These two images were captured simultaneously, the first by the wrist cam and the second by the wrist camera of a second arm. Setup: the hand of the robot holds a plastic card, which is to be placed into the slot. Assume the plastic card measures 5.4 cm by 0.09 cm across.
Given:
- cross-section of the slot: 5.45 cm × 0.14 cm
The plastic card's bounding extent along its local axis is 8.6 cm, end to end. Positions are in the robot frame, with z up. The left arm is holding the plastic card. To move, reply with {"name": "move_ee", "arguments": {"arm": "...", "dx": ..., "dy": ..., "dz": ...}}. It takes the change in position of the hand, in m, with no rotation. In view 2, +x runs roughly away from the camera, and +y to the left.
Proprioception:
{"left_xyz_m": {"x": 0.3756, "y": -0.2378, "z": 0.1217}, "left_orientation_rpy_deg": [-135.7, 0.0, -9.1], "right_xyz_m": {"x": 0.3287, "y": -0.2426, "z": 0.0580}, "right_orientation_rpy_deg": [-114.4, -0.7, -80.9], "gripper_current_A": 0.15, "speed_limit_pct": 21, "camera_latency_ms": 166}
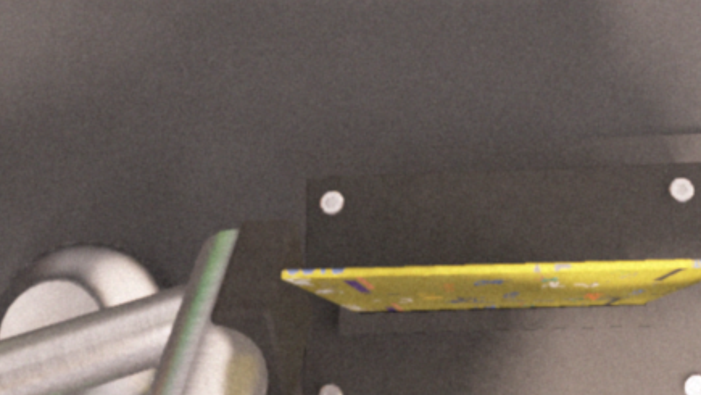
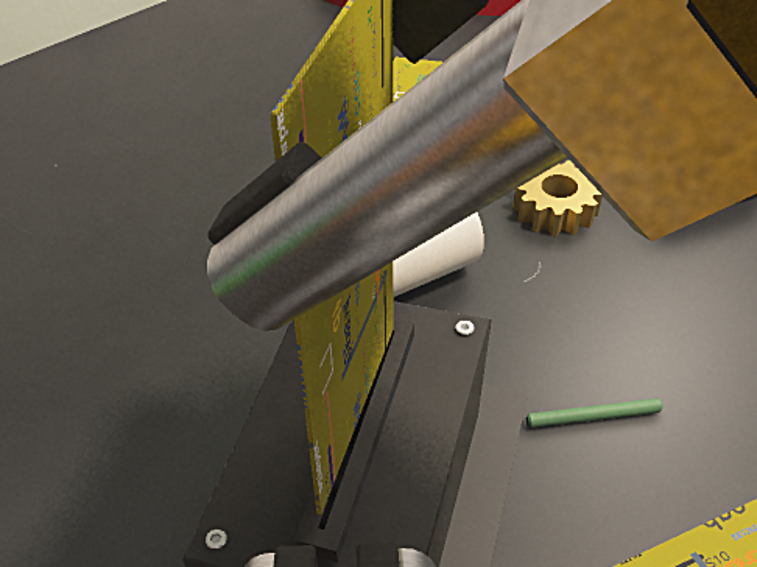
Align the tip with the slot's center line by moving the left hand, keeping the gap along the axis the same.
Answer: {"name": "move_ee", "arguments": {"arm": "left", "dx": 0.0001, "dy": -0.0001, "dz": 0.0000}}
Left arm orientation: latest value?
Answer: [-135.7, 0.0, -9.1]
